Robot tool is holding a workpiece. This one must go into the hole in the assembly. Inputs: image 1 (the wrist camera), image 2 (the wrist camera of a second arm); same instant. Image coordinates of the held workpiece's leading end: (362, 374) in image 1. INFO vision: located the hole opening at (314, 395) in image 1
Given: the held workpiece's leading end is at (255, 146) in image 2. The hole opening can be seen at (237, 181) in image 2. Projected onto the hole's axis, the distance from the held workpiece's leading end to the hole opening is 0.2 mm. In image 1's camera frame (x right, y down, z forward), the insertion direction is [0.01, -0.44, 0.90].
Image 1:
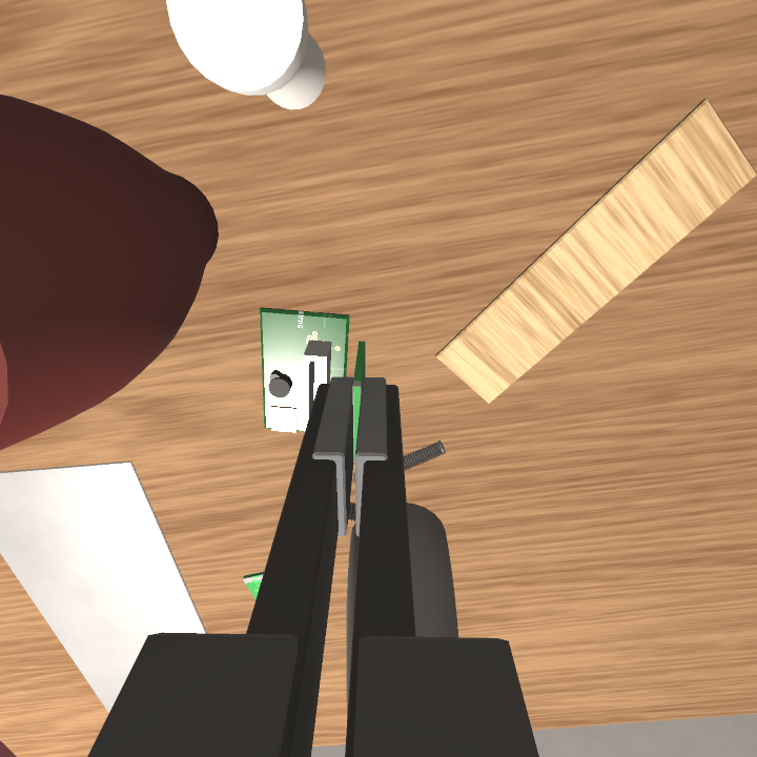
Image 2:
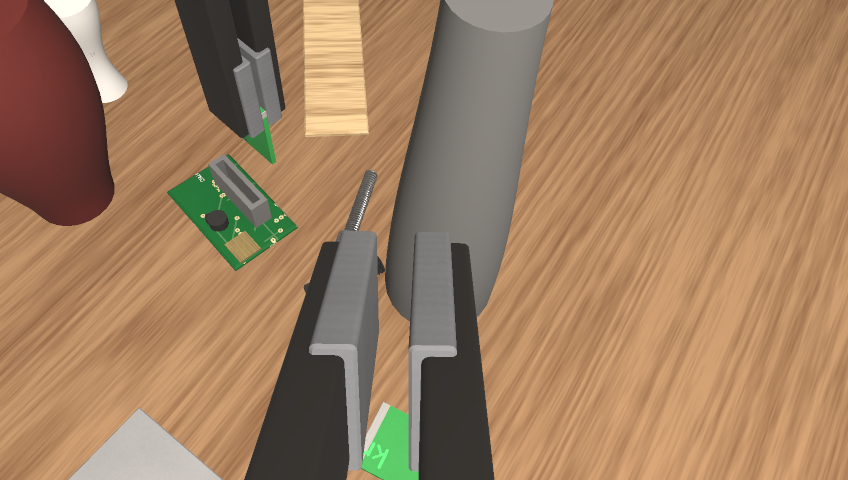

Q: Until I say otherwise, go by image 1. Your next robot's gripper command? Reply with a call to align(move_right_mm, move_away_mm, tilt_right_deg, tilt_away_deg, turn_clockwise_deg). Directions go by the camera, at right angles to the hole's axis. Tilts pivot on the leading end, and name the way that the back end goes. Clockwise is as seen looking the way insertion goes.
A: align(-14.4, 11.6, 0, 0, 4)
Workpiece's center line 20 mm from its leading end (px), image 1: (359, 403)
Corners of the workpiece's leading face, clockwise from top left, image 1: (358, 340), (365, 340), (365, 405), (359, 405)
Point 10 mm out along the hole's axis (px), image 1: (310, 410)
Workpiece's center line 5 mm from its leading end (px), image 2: (253, 139)
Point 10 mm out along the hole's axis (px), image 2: (232, 167)
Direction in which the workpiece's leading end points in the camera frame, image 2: [-0.07, 0.50, 0.86]
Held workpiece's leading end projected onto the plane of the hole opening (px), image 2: (255, 147)
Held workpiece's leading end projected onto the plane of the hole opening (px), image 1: (362, 374)

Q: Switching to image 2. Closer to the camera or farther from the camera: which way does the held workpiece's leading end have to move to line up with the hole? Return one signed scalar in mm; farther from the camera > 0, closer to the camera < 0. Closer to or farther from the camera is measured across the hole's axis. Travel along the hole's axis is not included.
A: -15.1

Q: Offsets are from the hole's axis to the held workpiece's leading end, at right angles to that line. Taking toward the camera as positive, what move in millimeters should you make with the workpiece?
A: 15.1 mm

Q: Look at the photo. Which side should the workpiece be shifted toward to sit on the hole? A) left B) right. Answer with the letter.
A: A

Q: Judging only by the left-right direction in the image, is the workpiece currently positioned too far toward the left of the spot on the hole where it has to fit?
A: No
